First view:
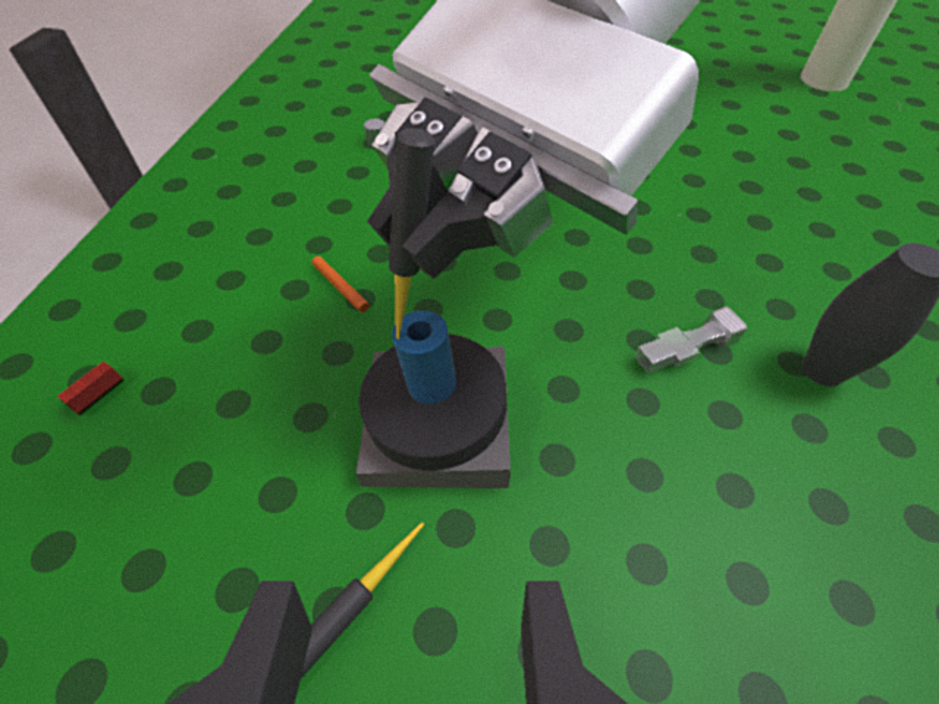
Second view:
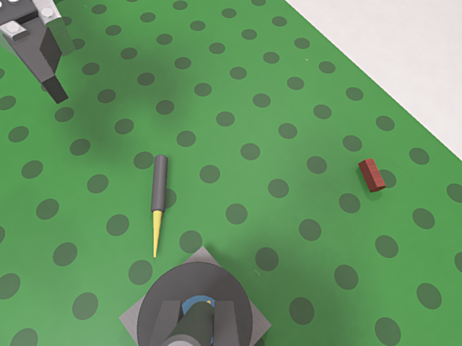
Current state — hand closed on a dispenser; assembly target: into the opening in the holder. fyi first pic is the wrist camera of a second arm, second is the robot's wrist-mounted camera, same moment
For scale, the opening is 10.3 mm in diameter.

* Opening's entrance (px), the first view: [419, 330]
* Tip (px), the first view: [397, 337]
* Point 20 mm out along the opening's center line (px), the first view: [411, 295]
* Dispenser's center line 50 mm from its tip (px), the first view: [407, 228]
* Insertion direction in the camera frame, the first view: [0.08, 0.61, 0.79]
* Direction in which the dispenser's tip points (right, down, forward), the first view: [-0.16, 0.70, 0.70]
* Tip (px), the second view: [208, 301]
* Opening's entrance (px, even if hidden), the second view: [199, 320]
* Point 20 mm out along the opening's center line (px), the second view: [199, 317]
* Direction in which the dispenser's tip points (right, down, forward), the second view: [0.00, 0.26, 0.97]
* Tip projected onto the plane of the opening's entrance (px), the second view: [208, 301]
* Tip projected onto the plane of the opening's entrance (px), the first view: [397, 338]

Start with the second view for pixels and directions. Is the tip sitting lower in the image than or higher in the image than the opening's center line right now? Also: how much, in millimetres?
Higher, 8.1 mm

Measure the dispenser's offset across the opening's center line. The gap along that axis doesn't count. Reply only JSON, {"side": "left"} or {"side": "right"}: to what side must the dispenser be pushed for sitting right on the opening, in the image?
{"side": "left"}

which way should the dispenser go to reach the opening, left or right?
left

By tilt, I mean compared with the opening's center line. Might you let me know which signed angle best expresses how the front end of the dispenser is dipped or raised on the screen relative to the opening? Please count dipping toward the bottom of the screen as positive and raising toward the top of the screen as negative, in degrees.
-15°

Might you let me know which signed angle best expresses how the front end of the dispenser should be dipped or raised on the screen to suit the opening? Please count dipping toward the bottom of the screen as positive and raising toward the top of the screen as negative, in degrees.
+15°

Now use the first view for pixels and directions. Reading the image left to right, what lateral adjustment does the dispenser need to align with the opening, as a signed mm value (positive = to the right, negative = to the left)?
+9.0 mm

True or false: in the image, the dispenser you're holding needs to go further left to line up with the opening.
False
